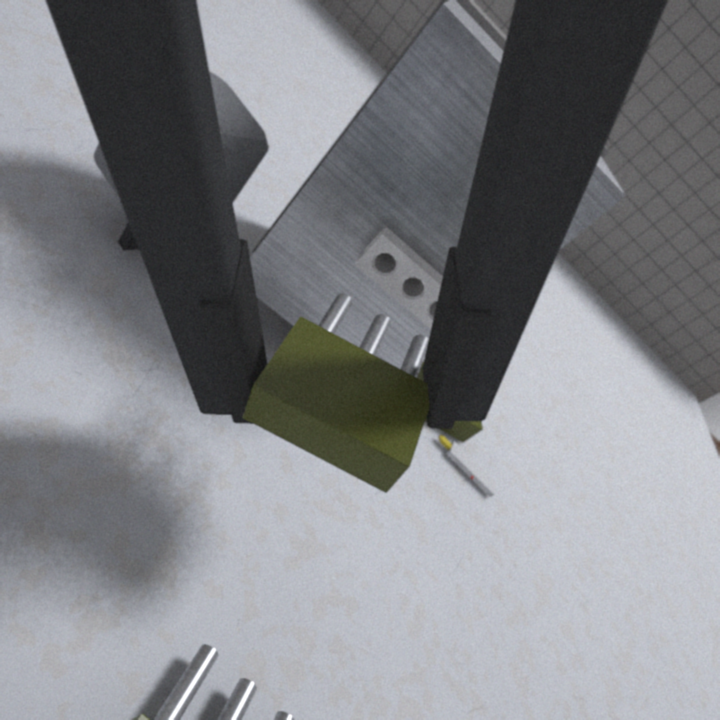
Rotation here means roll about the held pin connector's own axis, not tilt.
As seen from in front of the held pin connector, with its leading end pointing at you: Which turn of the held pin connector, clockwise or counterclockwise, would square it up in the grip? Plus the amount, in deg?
clockwise, 18.7°

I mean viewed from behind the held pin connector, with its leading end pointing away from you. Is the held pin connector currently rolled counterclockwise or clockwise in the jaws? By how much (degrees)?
clockwise, 18.7°
